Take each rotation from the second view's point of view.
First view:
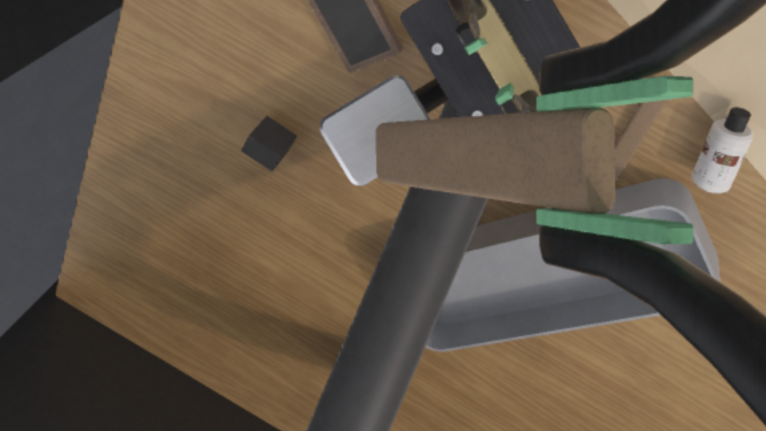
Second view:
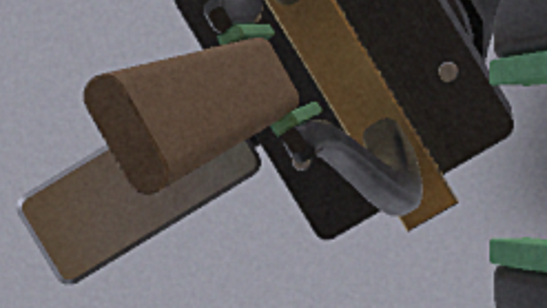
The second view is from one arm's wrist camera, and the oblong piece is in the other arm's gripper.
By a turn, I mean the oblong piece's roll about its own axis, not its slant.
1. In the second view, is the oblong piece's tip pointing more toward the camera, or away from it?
Toward
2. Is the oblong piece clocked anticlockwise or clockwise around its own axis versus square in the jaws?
Clockwise
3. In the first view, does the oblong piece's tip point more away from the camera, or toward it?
Away
